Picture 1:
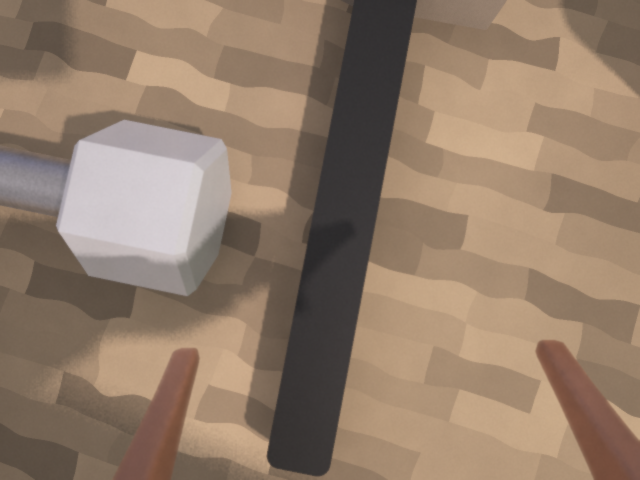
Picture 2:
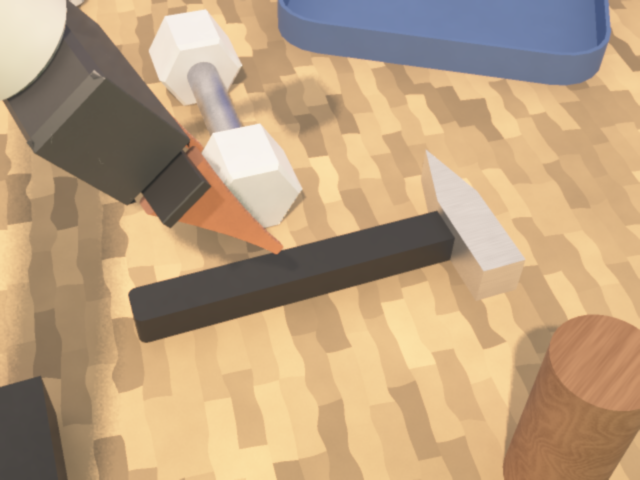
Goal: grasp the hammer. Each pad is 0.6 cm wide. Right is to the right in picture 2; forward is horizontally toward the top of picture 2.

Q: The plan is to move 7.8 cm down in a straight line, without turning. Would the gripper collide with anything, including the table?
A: No
